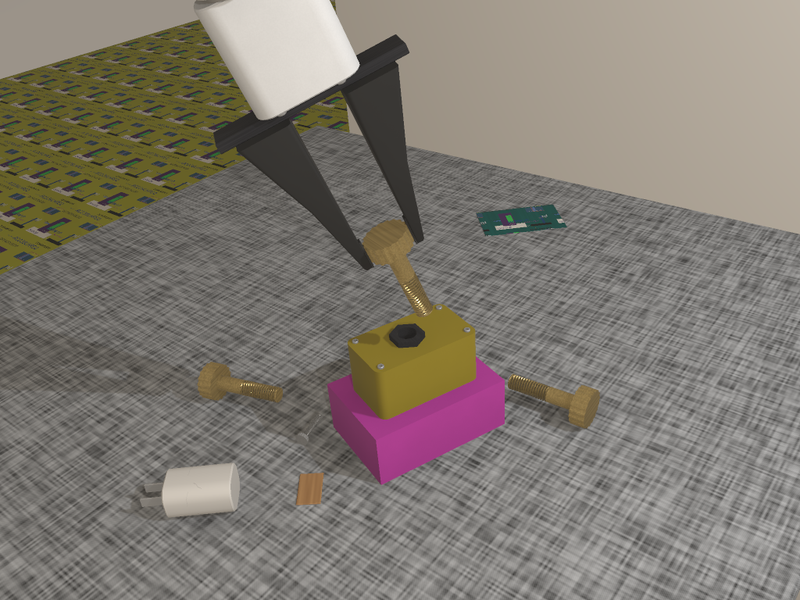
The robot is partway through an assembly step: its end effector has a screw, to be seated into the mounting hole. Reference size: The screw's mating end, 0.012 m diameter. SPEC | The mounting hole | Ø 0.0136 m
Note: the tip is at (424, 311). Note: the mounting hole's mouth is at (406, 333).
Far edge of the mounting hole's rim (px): (406, 327)
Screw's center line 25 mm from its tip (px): (409, 282)
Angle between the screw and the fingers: 0°
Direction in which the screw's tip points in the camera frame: [0.39, 0.72, 0.58]
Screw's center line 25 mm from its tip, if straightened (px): (422, 277)
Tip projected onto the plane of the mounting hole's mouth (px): (427, 346)
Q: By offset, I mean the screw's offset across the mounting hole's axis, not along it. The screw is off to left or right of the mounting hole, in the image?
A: Right
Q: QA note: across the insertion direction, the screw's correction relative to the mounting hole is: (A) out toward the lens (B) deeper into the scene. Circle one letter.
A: B
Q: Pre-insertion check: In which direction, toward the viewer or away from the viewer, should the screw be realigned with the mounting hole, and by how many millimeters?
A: Away from the viewer, 17 mm
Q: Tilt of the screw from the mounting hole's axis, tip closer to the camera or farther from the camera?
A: Farther
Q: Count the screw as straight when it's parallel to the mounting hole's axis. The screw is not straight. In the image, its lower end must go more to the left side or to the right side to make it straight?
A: left
